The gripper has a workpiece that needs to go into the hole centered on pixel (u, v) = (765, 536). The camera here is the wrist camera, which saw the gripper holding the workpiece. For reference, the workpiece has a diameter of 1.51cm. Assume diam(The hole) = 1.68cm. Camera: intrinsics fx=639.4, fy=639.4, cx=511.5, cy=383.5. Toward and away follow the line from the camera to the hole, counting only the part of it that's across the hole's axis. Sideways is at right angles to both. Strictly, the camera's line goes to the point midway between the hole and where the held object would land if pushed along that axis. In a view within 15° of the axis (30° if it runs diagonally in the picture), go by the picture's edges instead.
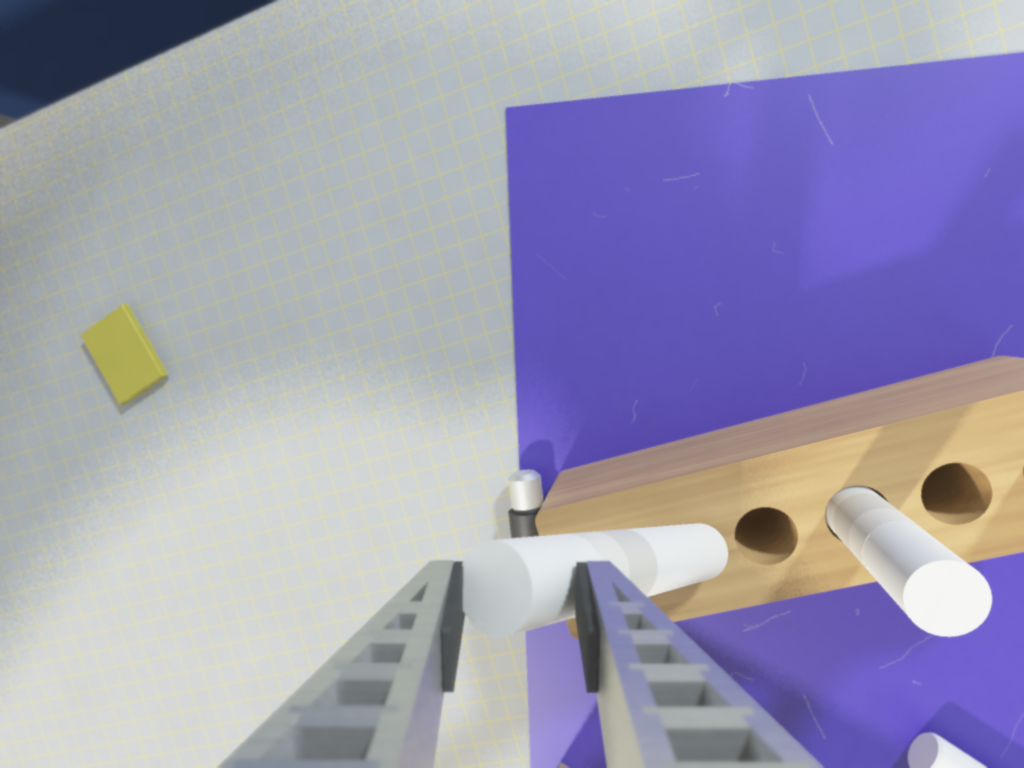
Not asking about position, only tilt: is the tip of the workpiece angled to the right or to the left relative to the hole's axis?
right

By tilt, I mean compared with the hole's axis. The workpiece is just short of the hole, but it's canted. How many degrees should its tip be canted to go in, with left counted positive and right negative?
+18°

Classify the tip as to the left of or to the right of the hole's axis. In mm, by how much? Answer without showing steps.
18 mm left

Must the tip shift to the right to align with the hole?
yes

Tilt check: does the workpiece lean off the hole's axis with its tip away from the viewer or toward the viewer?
away

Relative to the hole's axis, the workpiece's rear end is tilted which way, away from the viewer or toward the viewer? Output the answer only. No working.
toward

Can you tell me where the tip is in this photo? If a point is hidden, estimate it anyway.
(701, 551)

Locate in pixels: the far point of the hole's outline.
(776, 563)

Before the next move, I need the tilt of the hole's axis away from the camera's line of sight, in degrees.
21

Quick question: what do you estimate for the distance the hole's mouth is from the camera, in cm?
19.6 cm

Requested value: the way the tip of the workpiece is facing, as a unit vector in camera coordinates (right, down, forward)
[0.59, 0.14, 0.79]

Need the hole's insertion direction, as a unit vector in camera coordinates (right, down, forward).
[0.20, -0.11, 0.97]

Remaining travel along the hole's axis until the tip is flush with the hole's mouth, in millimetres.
5 mm

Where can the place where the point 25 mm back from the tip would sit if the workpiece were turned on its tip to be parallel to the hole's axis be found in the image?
(711, 588)

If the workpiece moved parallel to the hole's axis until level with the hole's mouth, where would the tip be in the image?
(700, 545)
